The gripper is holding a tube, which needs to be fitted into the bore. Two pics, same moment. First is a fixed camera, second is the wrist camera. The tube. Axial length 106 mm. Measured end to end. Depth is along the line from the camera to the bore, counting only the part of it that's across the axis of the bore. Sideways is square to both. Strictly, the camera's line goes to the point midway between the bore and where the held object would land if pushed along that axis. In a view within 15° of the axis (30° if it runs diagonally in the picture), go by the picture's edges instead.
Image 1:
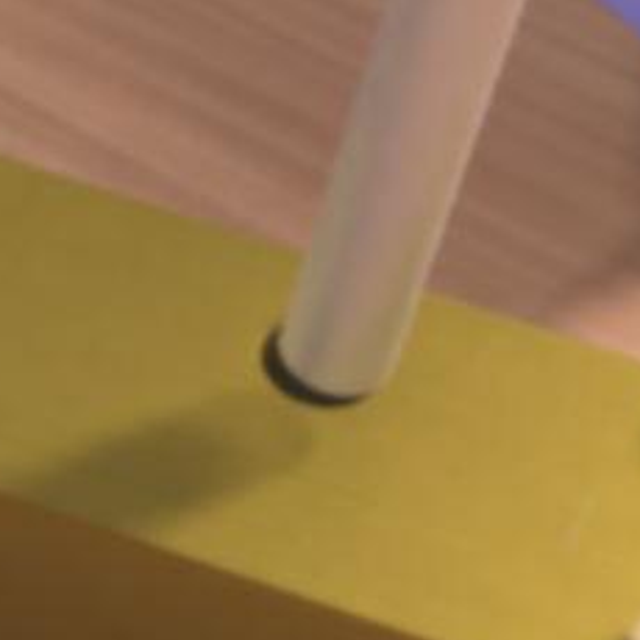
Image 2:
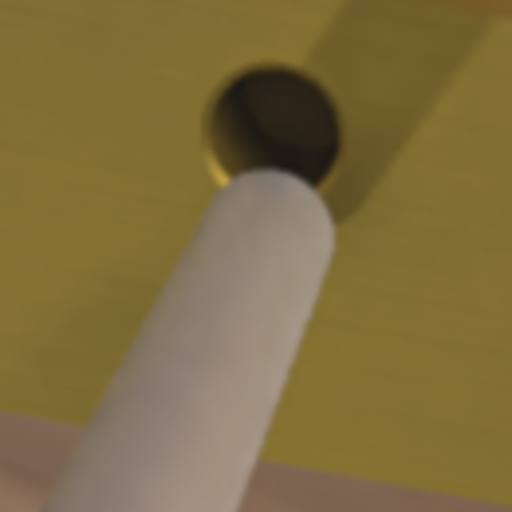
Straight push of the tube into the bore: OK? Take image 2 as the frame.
Not yet. Shift the tube 5.2 mm toward the top of the picture. Then slide it straight in.
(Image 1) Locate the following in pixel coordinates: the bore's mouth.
(317, 359)
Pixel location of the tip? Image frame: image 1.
(336, 351)
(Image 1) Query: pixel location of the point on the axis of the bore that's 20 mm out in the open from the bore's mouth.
(368, 189)
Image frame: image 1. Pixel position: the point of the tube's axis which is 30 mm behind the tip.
(427, 81)
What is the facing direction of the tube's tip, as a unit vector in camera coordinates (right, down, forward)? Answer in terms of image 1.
[-0.06, 0.73, 0.69]
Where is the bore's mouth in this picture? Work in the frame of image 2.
(273, 136)
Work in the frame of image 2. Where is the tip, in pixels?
(268, 235)
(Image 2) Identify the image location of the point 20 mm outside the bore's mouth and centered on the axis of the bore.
(232, 203)
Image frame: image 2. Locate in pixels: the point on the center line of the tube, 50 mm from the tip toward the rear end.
(160, 471)
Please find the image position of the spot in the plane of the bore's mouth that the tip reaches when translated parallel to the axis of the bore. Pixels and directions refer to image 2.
(282, 211)
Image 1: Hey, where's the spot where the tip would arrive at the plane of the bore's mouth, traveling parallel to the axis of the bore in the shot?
(318, 409)
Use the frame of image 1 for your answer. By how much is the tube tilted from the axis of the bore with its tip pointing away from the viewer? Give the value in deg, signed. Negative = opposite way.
0
